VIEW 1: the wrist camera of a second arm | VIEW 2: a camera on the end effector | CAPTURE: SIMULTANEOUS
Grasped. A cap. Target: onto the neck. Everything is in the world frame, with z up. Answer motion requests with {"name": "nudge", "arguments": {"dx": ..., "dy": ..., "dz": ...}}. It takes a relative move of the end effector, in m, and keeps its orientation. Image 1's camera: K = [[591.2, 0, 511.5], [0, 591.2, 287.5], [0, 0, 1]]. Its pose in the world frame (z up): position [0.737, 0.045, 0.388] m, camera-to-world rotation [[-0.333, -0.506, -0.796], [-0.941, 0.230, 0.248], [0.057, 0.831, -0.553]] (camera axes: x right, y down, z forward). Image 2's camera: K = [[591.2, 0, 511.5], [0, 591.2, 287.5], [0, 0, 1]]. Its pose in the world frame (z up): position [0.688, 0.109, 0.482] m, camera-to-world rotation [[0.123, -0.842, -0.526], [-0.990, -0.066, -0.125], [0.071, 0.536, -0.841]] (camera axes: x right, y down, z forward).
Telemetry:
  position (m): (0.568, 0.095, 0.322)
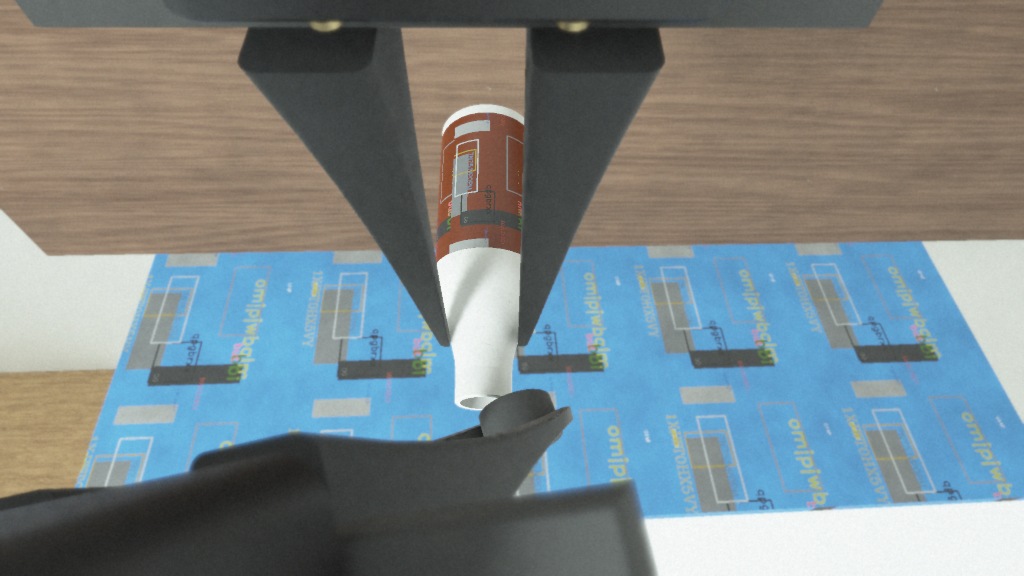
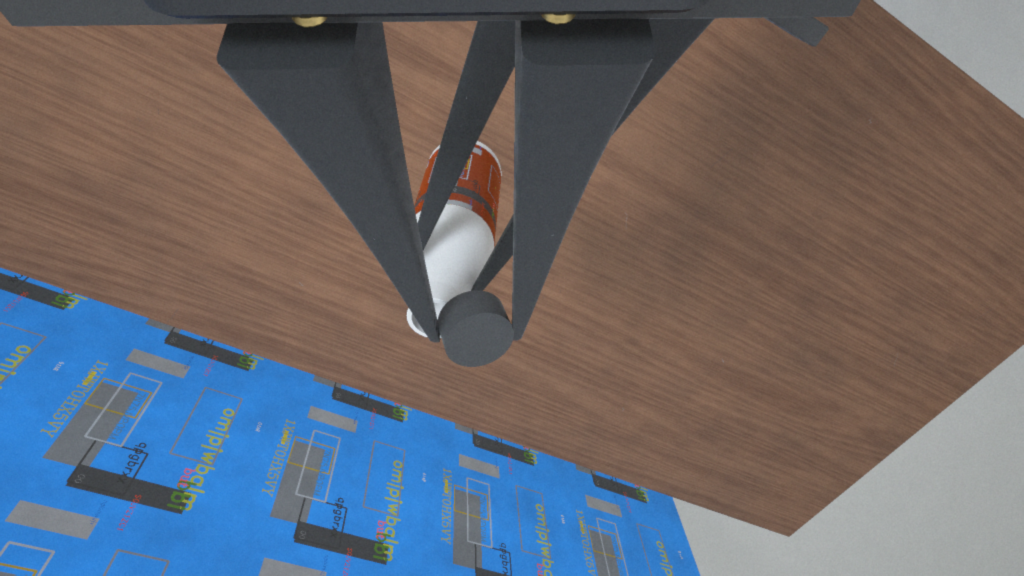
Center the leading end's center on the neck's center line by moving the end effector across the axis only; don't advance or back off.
{"name": "nudge", "arguments": {"dx": -0.007, "dy": 0.013, "dz": -0.002}}
